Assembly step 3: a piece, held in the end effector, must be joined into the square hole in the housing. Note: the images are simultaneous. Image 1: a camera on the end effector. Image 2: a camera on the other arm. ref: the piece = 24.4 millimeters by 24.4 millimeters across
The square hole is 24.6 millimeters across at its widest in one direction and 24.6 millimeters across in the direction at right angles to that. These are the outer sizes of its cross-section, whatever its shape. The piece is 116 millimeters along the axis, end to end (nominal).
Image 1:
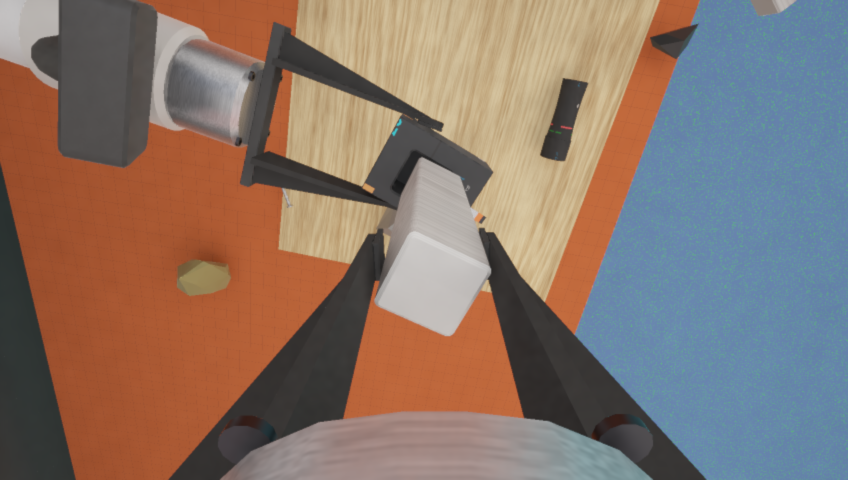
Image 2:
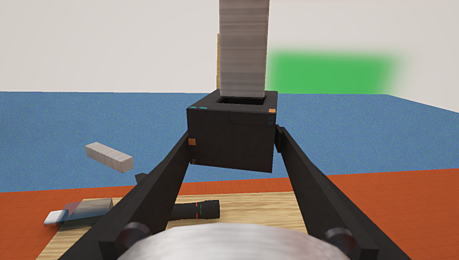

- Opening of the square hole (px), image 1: (421, 181)
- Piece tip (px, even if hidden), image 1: (430, 186)
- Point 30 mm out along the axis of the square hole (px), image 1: (420, 196)
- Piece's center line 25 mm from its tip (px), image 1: (430, 199)
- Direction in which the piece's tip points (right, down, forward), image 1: [0.01, -0.36, 0.93]
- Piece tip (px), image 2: (243, 94)
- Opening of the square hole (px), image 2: (242, 98)
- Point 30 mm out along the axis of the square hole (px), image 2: (243, 42)
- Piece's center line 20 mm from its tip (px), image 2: (244, 59)
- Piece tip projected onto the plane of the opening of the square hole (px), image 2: (243, 96)
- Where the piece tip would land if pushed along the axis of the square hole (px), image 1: (430, 186)

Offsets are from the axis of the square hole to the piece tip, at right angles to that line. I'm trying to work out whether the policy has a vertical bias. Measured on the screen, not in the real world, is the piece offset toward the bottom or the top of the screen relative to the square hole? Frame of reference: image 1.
Bottom

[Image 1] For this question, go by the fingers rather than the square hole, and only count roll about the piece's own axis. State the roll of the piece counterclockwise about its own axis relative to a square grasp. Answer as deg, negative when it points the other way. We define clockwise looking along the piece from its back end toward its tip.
-28

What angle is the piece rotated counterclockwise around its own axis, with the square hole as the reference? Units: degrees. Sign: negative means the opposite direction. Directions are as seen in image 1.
4

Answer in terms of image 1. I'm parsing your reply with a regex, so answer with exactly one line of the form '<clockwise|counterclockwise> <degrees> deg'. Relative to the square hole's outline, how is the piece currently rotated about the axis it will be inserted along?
counterclockwise 4 deg
